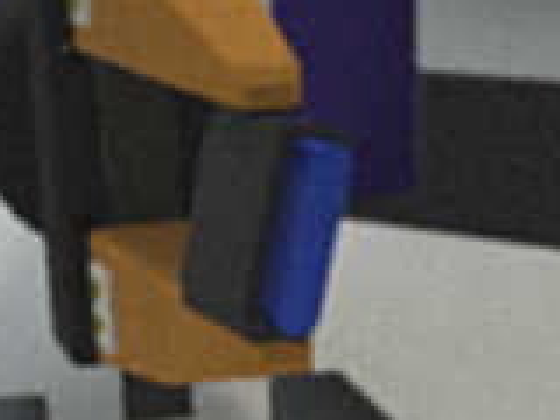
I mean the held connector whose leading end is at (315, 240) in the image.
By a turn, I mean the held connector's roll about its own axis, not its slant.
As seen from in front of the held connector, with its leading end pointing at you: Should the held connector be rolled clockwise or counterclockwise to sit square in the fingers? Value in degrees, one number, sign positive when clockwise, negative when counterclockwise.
-15
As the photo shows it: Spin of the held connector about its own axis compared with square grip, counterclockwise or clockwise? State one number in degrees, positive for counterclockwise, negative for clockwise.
-15
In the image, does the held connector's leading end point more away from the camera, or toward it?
toward
